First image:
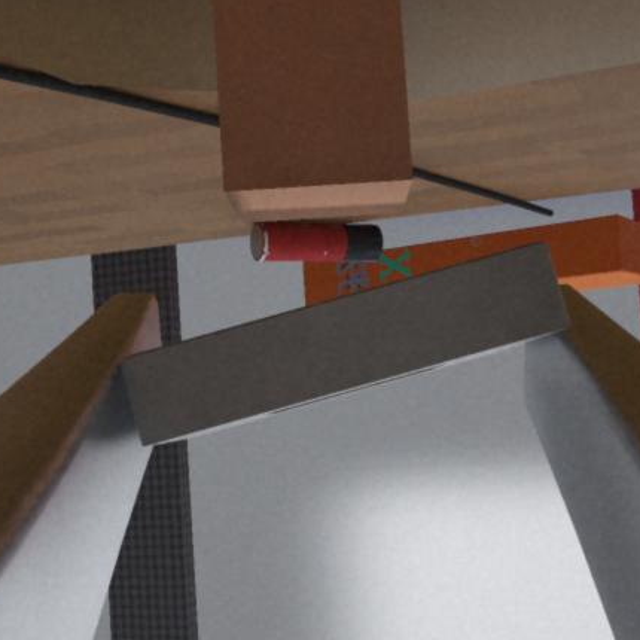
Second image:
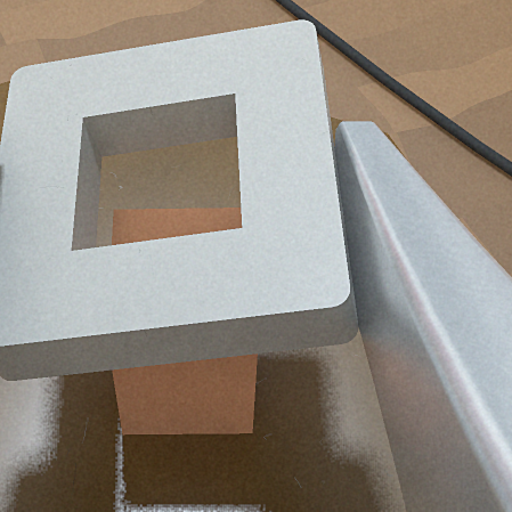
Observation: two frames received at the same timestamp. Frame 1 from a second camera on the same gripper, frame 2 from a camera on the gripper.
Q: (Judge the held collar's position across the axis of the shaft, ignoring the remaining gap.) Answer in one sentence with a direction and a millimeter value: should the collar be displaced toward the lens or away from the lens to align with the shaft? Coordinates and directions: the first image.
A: It should be displaced 0.7 mm toward the lens.
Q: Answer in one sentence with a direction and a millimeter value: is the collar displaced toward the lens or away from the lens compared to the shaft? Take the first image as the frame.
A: It is displaced 0.7 mm away from the lens.
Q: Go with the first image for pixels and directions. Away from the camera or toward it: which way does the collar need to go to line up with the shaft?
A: toward
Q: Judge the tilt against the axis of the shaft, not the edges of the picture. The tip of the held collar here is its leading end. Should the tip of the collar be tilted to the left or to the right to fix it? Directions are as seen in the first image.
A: The tip should be tilted to the right.
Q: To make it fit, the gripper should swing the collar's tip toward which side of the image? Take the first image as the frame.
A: Right
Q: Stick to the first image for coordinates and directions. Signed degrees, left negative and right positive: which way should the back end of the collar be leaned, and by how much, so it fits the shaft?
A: -12°
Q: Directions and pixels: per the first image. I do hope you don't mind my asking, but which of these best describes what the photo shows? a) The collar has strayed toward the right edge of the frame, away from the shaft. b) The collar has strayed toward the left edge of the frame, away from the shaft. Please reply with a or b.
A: a
